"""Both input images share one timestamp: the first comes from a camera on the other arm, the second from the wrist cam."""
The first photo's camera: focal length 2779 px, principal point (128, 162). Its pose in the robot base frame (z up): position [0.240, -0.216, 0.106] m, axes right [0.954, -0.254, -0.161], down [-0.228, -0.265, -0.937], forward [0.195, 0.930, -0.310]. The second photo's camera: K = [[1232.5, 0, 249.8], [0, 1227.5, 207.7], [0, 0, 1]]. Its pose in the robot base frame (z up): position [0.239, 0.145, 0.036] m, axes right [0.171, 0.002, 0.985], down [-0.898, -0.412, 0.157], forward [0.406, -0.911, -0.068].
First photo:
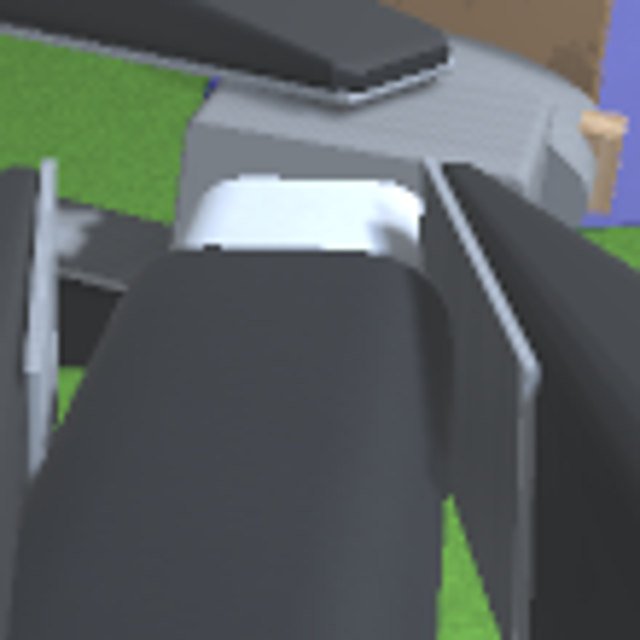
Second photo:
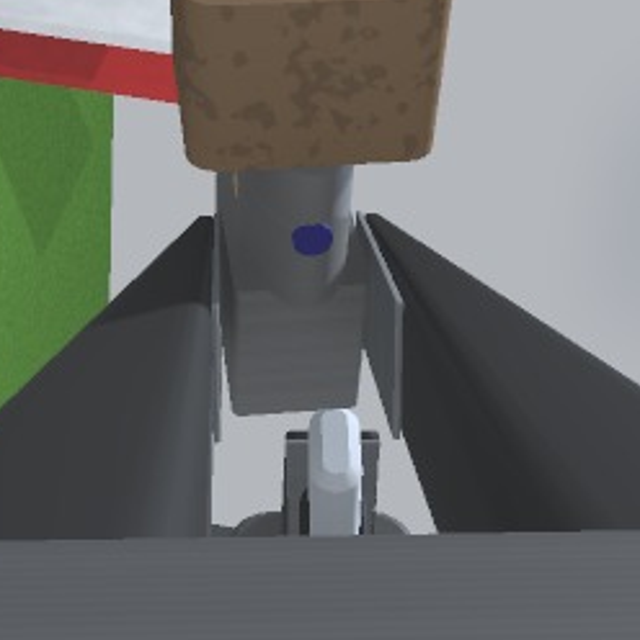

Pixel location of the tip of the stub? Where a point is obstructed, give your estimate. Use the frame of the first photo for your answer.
(312, 231)
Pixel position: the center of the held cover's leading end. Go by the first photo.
(339, 257)
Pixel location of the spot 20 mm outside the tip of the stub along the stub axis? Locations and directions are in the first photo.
(331, 161)
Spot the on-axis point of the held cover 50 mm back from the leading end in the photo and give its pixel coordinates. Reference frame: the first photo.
(424, 88)
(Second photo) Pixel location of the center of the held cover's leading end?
(283, 347)
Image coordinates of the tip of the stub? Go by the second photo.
(335, 440)
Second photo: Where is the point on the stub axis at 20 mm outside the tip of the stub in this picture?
(337, 359)
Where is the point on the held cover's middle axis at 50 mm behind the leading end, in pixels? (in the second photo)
(297, 53)
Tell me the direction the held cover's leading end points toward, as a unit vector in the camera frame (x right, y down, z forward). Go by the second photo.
[-0.02, 0.79, 0.61]
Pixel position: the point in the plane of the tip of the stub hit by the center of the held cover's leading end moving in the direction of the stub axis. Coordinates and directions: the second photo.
(285, 437)
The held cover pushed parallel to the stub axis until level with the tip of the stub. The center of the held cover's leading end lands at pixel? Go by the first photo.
(320, 345)
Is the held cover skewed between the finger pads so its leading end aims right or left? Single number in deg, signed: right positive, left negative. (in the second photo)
-1
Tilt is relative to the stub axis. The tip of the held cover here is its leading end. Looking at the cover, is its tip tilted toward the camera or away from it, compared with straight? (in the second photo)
toward
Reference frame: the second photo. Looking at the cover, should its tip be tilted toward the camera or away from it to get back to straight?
away
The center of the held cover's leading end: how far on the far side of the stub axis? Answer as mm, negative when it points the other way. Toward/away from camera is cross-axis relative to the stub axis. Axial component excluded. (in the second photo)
0
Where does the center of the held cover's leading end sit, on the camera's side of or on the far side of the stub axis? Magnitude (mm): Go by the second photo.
0 mm
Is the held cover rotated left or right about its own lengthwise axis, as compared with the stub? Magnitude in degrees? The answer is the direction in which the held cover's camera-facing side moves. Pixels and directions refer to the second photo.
right, 8°
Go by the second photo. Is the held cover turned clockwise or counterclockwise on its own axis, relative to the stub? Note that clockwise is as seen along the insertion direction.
counterclockwise
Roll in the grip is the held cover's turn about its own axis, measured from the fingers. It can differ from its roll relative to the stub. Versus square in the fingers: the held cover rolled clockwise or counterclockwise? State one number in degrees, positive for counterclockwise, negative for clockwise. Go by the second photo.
+6
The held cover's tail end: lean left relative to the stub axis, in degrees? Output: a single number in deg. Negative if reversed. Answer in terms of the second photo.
-3
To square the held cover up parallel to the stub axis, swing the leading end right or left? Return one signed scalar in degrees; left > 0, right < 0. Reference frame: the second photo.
-3
